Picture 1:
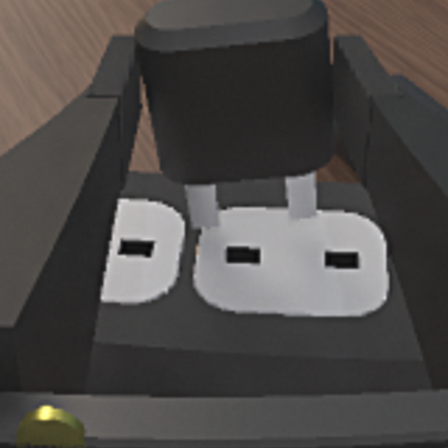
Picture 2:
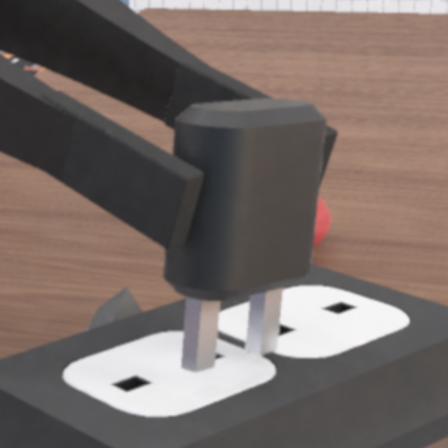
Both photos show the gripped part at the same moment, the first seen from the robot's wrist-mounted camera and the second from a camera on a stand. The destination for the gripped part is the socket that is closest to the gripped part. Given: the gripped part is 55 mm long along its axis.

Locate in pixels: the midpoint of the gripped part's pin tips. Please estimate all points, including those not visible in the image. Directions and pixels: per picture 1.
(254, 218)

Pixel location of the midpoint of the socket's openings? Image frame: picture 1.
(292, 257)

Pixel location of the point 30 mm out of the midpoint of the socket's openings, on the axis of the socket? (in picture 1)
(301, 149)

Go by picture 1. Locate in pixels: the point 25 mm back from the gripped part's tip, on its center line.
(244, 132)

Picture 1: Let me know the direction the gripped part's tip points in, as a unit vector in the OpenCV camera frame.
[0.12, 0.84, 0.53]

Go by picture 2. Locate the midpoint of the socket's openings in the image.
(168, 370)

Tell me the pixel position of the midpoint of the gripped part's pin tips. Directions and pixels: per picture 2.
(229, 360)

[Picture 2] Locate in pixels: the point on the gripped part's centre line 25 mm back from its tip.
(240, 248)

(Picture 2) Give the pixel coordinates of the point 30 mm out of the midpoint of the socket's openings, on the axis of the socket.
(171, 239)

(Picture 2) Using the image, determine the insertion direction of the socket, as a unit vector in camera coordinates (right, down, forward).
[0.05, 0.94, 0.33]

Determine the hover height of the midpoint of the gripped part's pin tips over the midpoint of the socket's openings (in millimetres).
2.8 mm

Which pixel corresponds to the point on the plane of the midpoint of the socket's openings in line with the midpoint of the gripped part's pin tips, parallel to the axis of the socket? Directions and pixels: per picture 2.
(229, 372)

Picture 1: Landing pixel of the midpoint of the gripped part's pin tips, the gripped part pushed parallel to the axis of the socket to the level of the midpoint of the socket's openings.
(254, 227)

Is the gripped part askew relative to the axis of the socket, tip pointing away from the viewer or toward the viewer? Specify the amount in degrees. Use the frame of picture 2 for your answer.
Toward, 7 deg

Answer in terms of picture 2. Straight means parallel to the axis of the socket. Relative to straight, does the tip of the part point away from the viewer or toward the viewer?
toward

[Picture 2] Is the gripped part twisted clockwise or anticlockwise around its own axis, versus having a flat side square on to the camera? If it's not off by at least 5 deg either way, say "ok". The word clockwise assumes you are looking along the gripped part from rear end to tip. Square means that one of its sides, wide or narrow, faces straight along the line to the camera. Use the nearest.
Clockwise

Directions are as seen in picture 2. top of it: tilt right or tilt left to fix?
left

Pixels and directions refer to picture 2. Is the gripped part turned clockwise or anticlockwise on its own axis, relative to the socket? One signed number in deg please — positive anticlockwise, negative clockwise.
5

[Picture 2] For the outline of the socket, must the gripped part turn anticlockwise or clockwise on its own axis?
Clockwise

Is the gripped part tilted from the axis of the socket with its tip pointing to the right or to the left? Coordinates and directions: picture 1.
Right

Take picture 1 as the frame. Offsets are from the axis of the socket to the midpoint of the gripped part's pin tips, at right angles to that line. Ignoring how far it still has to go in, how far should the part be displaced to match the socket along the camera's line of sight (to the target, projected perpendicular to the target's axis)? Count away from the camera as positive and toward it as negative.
-9.2 mm

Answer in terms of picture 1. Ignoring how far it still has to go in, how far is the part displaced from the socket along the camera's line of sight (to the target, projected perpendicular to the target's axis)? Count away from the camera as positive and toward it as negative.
+9.2 mm

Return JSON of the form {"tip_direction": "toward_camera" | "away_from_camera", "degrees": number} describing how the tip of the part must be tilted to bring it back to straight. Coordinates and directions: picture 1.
{"tip_direction": "toward_camera", "degrees": 2}
